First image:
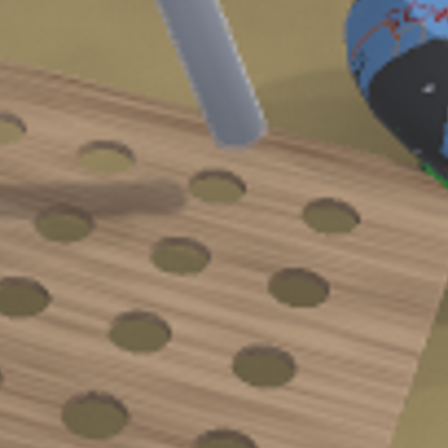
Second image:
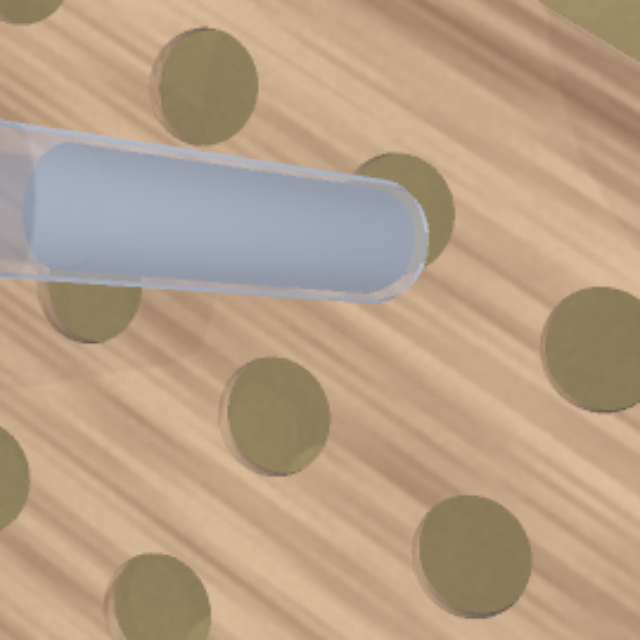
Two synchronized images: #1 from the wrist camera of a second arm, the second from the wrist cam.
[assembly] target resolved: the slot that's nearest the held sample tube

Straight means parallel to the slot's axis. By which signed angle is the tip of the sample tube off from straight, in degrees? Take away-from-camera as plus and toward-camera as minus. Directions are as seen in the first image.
+2°
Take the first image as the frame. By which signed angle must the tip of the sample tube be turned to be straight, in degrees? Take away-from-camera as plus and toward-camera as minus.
-2°
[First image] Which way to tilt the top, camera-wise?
Away from the camera.
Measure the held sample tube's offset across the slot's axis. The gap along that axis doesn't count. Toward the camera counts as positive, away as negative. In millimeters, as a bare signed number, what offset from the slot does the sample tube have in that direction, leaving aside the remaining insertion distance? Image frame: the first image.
0.8
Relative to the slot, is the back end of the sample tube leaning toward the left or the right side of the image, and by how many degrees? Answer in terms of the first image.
Toward the left side, 24 degrees
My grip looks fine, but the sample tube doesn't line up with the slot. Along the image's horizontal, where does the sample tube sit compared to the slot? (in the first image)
To the right of it.
